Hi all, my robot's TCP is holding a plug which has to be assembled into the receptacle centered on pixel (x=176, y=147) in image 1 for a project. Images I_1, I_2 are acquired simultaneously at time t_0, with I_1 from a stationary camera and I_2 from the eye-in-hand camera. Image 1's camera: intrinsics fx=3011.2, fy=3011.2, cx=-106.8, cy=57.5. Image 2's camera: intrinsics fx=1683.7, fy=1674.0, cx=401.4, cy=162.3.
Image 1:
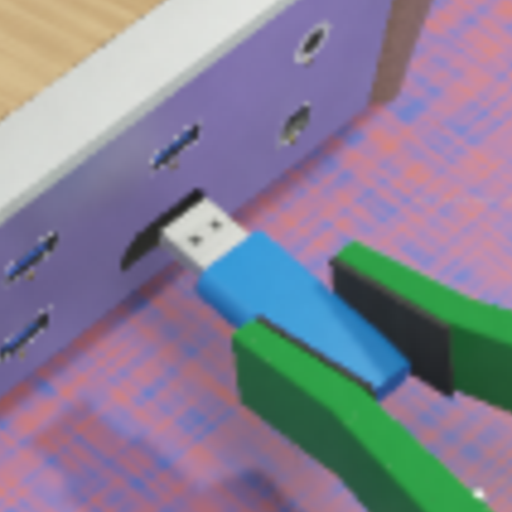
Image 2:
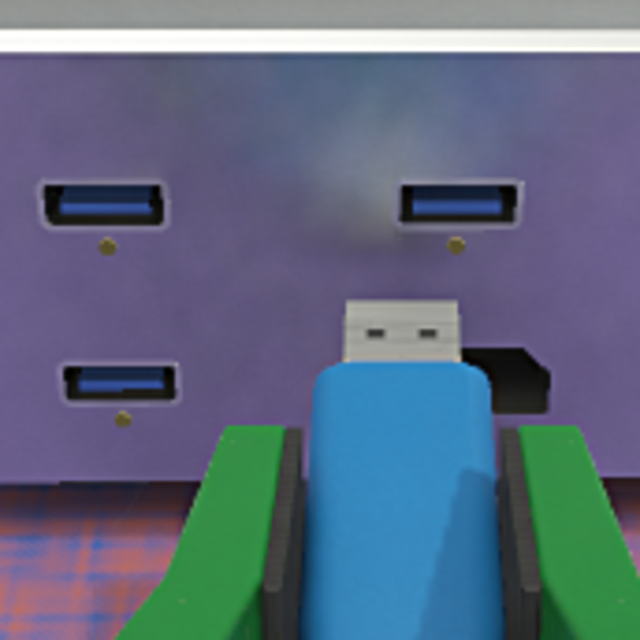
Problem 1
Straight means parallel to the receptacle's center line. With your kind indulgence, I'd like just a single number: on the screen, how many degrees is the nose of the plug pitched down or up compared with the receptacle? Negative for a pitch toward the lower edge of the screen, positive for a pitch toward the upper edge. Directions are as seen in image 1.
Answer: +2°

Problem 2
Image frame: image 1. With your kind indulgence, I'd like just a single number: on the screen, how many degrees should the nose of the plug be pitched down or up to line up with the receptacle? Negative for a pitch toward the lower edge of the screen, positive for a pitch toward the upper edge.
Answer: -2°
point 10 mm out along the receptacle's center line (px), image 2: (463, 256)

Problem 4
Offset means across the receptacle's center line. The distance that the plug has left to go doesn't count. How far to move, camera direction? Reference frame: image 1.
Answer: 4.1 mm toward the camera.

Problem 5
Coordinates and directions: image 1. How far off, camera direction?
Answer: 4.1 mm too far from the camera.
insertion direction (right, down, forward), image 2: [-0.03, -0.53, 0.85]

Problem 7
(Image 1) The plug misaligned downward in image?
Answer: Yes

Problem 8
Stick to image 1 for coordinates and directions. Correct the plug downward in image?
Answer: No
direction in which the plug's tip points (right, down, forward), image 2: [0.00, -0.55, 0.84]
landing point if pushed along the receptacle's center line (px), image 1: (149, 193)
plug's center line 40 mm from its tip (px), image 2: (401, 600)
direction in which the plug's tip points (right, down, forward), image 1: [-0.66, -0.60, 0.45]

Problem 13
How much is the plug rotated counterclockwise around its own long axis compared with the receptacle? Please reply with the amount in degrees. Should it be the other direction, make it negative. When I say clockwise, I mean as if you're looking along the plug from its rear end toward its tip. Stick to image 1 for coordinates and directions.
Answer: +1
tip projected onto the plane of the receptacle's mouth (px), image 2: (399, 270)
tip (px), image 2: (401, 316)
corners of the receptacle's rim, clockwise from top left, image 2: (399, 184), (517, 183), (515, 224), (398, 224)
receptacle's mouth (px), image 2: (457, 204)
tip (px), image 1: (182, 220)
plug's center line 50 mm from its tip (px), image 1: (378, 393)
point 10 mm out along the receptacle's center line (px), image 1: (215, 178)
